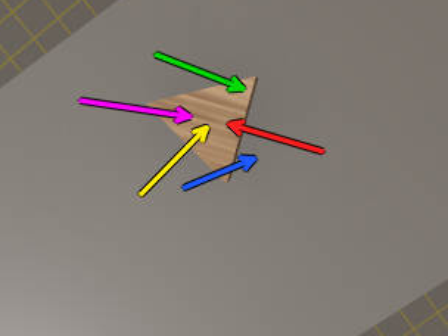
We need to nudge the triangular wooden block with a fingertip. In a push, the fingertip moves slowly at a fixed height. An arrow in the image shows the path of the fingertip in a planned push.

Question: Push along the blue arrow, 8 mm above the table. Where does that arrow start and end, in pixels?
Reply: From [184, 187] to [254, 158]

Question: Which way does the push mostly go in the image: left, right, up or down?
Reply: right

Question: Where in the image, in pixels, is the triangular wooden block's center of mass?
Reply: [212, 121]

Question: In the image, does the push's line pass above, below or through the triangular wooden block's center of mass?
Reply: Below it

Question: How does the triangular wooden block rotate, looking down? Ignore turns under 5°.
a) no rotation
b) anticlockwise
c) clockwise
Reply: b
